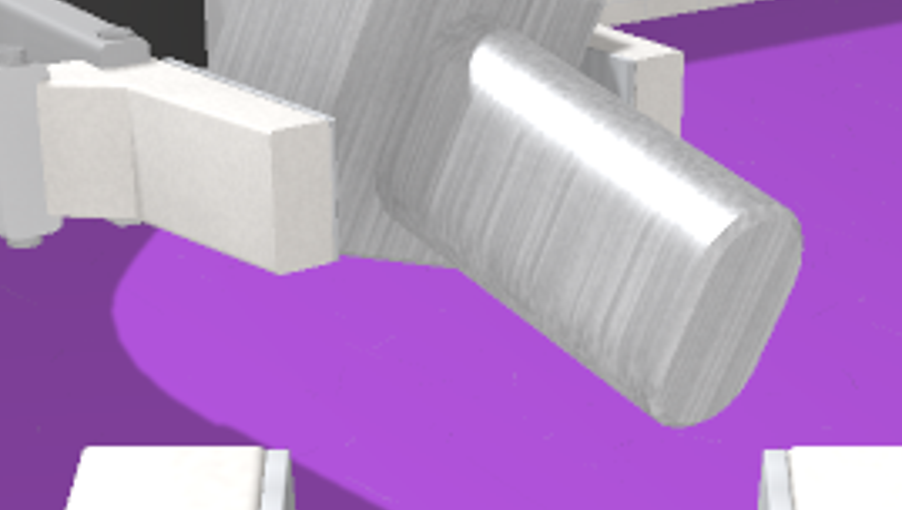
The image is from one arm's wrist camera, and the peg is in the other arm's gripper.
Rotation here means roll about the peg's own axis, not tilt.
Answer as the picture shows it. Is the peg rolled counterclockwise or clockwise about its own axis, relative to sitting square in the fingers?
Clockwise
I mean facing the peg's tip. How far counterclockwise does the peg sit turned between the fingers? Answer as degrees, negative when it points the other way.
-18
